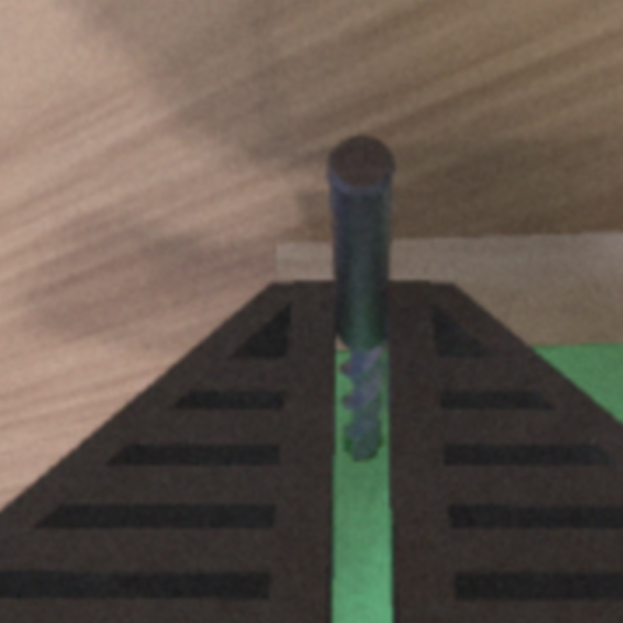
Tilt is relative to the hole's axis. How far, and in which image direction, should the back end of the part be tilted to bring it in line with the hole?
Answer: 4.7° to the left
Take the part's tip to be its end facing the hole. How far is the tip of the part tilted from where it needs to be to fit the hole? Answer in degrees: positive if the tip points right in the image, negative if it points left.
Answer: -4.7°
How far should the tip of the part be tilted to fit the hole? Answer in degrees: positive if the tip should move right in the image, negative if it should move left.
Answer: +4.7°
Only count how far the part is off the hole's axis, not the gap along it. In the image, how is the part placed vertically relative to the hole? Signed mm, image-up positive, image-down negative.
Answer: -1.5 mm
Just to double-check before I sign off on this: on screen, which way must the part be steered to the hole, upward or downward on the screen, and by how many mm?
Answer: Upward, 1.5 mm
